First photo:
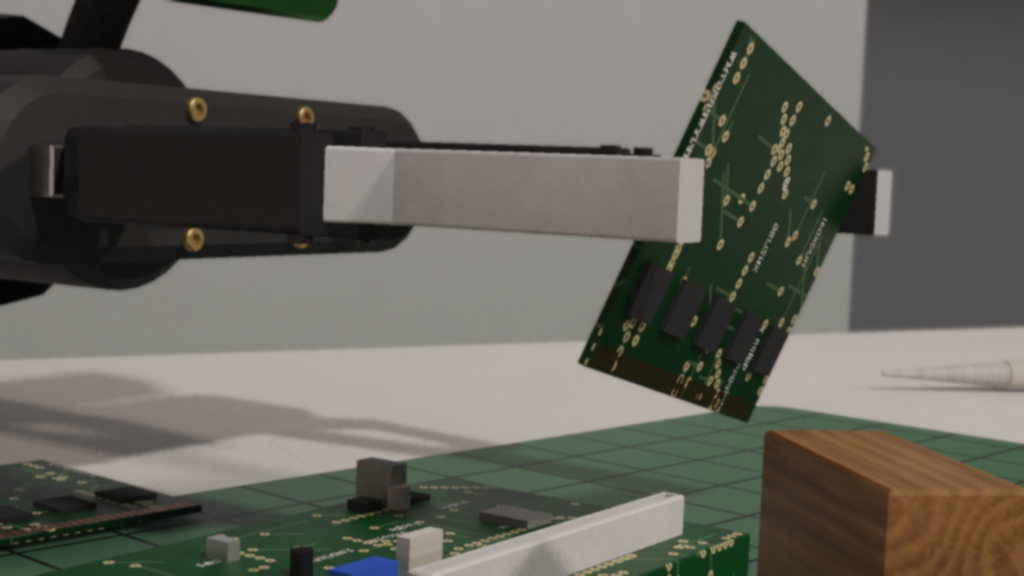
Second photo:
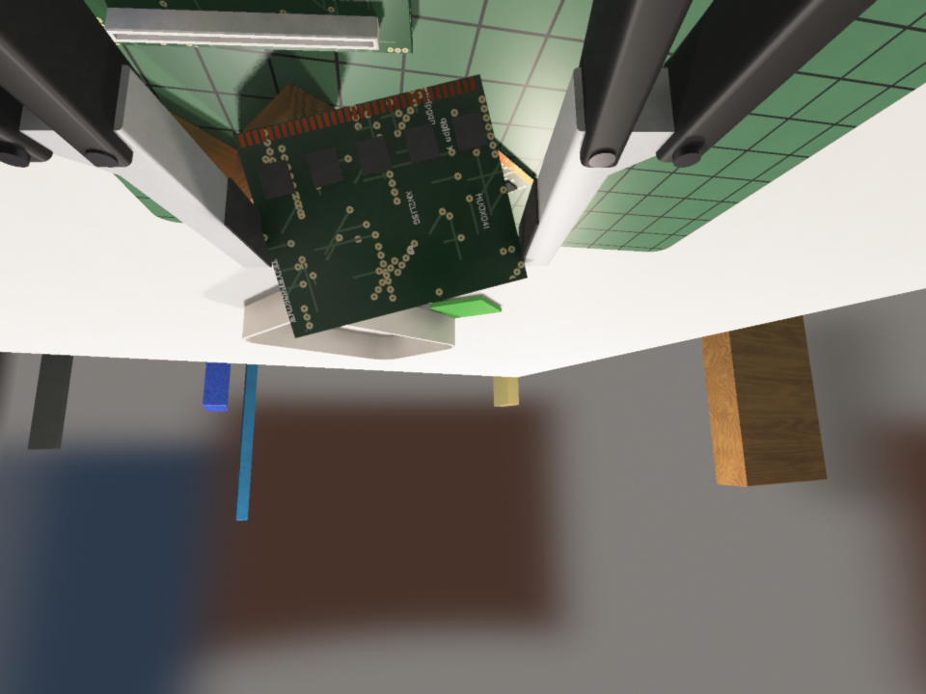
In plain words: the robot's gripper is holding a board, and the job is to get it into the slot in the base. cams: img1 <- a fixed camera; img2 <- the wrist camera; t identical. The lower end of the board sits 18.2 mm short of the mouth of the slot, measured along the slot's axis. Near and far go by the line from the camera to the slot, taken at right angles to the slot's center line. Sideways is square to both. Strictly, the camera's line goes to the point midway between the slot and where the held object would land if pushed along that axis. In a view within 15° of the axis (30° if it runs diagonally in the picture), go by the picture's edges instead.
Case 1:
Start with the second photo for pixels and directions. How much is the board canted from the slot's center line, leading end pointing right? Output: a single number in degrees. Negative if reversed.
-19

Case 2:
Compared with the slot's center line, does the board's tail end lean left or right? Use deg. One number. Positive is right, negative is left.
+19

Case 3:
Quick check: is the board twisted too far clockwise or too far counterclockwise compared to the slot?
counterclockwise

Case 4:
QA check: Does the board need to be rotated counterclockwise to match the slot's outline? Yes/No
No

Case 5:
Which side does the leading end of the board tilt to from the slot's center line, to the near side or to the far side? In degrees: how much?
12 degrees to the near side

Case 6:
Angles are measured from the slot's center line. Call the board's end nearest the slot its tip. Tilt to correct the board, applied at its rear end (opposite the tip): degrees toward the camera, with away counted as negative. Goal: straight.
12°

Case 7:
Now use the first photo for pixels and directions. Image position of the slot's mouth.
(562, 527)

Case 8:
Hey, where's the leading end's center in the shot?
(671, 396)

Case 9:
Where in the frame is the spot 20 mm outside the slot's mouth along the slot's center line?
(567, 403)

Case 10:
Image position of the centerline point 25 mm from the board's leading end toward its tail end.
(732, 266)

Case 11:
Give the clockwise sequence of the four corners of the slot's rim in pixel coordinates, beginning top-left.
(424, 567), (662, 494), (672, 496), (435, 570)

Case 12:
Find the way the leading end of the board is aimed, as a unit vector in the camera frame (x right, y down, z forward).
[-0.42, 0.91, 0.03]

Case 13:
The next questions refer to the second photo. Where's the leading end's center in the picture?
(357, 104)

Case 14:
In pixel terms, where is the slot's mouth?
(245, 40)

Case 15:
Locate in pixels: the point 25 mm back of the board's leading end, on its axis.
(381, 194)

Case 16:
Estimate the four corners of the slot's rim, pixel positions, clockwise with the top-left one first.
(115, 33), (369, 41), (370, 47), (120, 39)

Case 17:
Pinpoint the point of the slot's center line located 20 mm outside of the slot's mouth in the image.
(240, 103)

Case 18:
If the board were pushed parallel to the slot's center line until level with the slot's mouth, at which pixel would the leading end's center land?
(359, 48)

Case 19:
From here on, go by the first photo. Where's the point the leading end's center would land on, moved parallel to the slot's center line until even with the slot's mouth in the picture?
(666, 499)

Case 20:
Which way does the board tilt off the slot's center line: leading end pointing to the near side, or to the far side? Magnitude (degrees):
4 degrees to the near side

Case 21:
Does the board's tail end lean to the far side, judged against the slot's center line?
yes
